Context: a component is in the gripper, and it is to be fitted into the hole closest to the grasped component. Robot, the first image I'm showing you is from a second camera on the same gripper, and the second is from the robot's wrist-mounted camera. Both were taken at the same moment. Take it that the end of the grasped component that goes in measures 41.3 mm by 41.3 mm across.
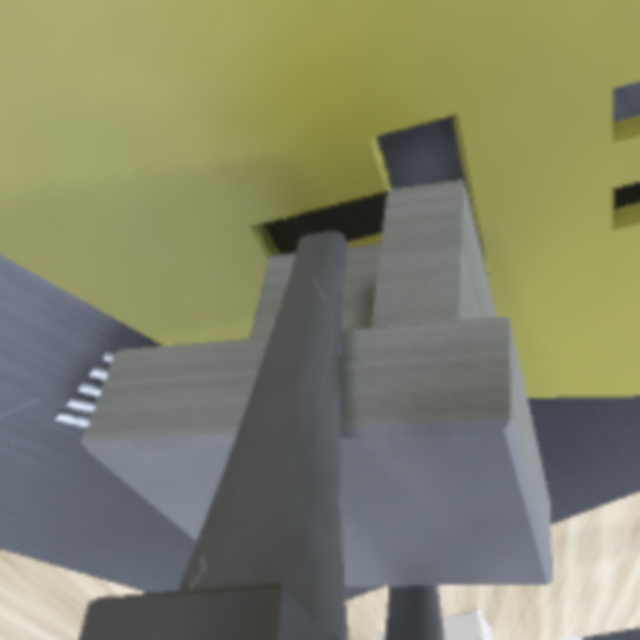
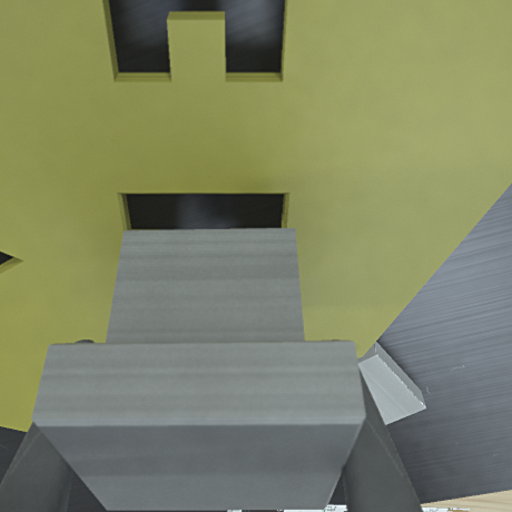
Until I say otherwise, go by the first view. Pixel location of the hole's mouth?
x=369, y=228
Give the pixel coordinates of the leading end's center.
x=379, y=265
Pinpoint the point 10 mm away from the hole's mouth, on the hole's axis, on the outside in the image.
x=374, y=263
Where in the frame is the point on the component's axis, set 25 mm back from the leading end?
x=366, y=370
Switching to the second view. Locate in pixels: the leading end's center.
x=214, y=278
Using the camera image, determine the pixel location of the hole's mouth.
x=206, y=260
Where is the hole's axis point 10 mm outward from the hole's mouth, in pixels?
x=204, y=283
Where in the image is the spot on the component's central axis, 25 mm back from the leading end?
x=211, y=358
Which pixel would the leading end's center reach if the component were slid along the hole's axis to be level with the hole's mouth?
x=214, y=259
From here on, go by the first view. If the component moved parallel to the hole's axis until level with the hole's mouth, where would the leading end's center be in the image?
x=375, y=236
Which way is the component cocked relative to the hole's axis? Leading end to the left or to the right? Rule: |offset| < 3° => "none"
right
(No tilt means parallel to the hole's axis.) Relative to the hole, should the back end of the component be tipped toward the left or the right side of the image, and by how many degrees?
Toward the right side, 12.2 degrees
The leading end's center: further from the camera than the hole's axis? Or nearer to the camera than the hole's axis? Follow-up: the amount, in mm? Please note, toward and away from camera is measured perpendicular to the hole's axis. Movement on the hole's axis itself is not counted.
2.4 mm further
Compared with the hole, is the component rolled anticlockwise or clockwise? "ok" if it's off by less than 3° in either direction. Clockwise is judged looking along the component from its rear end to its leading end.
ok
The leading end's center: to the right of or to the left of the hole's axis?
right
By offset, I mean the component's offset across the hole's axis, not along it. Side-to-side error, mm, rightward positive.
0.9 mm
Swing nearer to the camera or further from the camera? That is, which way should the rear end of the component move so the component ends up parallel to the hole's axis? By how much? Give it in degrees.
1.5° nearer
